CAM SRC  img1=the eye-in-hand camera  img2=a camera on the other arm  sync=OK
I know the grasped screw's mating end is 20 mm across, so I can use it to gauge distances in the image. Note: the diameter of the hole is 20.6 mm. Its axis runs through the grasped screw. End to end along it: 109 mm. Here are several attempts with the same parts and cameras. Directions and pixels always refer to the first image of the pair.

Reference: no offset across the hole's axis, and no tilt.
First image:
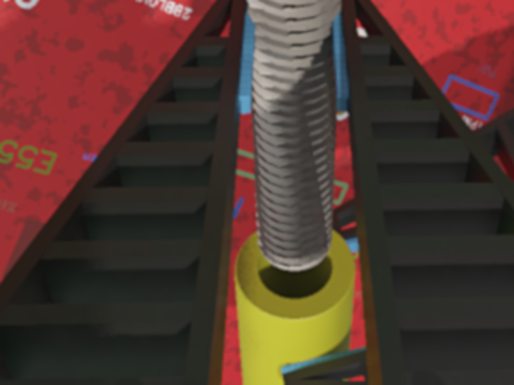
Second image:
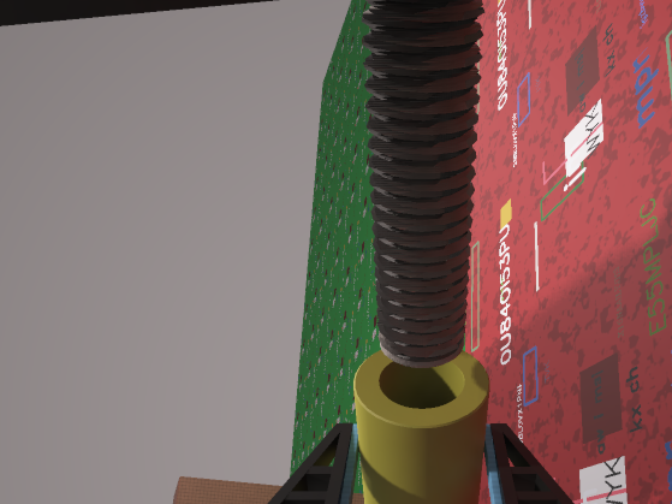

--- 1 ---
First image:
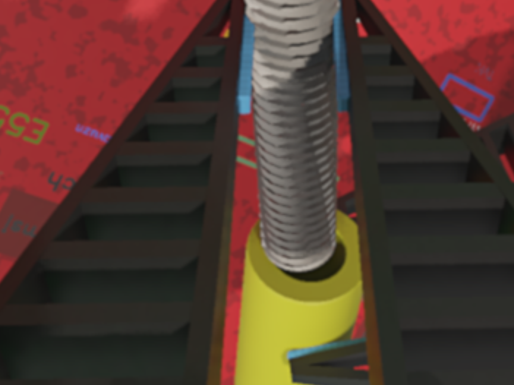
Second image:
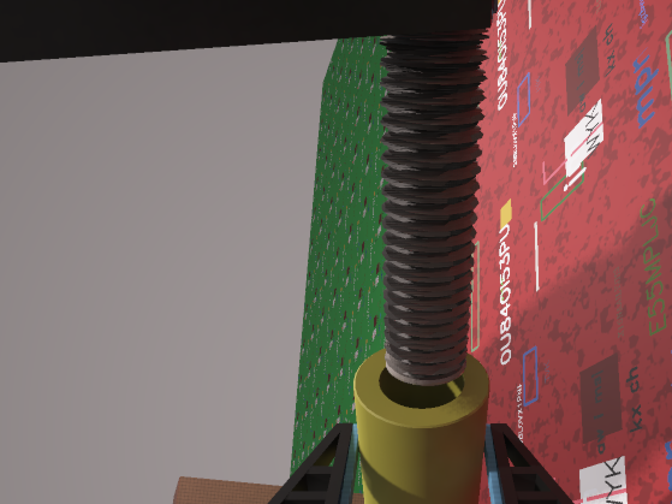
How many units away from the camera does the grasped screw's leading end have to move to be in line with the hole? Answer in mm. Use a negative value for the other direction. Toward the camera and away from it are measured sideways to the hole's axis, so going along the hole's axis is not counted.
-0.2
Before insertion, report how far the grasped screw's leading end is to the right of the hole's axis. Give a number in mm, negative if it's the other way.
-2.8
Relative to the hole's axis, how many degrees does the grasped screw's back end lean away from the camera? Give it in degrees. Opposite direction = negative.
-1
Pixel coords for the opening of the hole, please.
[308, 249]
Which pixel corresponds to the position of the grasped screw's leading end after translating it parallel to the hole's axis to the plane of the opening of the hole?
[298, 246]
